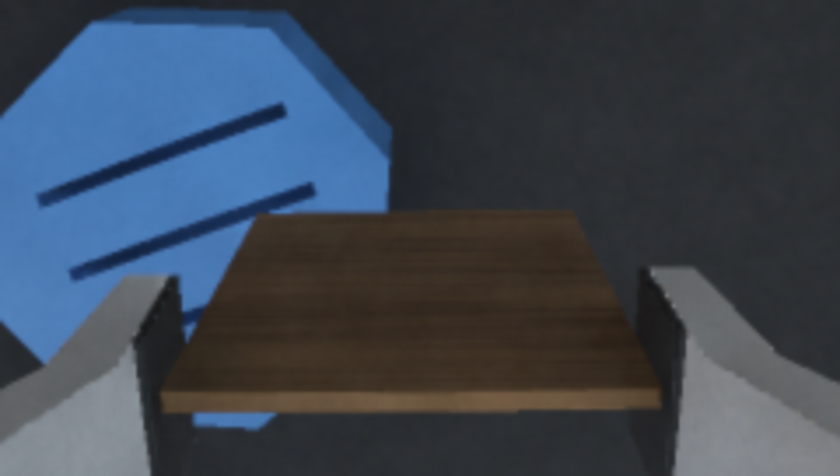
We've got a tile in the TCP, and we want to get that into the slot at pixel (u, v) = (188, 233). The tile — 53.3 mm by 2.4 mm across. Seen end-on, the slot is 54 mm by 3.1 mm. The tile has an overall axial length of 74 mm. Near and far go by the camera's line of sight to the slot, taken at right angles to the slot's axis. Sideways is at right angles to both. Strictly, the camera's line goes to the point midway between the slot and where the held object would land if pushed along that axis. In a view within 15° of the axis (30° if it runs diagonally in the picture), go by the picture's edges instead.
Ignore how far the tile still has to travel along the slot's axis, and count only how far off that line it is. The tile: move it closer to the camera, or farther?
Farther

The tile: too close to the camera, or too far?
Too close

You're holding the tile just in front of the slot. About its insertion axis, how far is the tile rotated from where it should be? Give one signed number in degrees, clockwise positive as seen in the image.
+18°

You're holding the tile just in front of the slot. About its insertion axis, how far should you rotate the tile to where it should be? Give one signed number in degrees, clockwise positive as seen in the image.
-18°

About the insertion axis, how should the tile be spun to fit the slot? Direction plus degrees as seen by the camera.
CCW 18°

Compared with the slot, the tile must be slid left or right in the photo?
Left

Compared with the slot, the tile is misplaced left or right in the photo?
Right
